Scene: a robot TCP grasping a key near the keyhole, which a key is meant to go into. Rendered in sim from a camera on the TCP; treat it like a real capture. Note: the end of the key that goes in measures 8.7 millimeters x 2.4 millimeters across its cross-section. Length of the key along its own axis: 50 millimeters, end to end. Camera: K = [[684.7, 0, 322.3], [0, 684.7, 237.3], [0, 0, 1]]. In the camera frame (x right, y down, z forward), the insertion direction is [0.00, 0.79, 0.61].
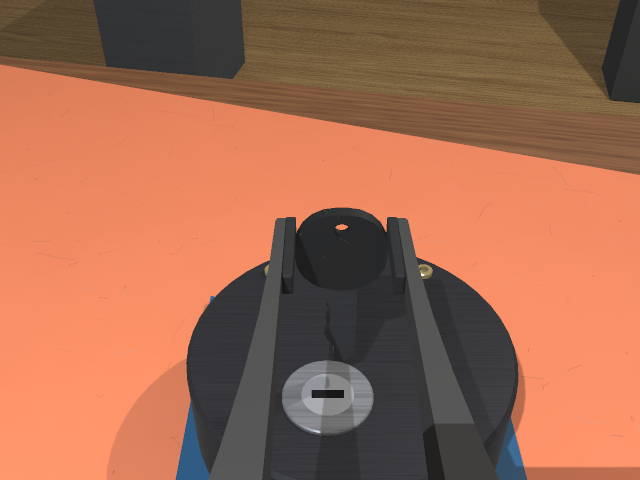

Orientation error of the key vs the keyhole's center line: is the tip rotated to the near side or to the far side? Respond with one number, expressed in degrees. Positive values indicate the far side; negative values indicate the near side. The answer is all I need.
-2
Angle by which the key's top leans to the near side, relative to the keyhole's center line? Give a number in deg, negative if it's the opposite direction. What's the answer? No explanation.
-2
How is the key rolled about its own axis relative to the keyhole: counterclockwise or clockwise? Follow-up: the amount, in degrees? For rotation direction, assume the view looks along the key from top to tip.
0°
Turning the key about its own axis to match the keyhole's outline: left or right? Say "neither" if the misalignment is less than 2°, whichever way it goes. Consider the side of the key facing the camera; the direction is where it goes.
neither
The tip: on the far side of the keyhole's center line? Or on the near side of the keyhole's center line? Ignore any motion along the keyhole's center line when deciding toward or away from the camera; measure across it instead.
Far side
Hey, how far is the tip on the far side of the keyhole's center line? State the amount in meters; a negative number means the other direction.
0.0082
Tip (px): (339, 357)
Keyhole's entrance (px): (327, 394)
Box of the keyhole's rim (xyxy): [311, 390, 344, 398]
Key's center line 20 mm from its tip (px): (340, 304)
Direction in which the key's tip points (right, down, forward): [0.00, 0.81, 0.58]
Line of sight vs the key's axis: 44°
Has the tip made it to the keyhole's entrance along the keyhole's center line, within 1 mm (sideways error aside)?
No
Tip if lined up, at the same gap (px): (327, 380)
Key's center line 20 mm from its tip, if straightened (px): (340, 306)
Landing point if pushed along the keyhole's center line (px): (338, 371)
